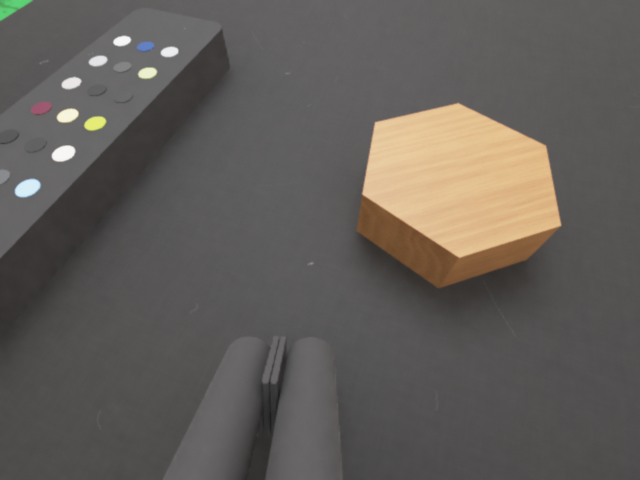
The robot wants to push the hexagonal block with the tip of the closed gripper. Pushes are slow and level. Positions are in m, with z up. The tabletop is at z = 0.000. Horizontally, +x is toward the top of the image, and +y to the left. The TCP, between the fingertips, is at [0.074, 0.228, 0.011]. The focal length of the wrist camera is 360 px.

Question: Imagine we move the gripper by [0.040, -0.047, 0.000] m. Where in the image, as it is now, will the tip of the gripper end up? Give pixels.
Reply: [435, 231]

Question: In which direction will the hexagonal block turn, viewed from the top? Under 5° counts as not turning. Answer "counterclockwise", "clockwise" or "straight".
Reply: counterclockwise
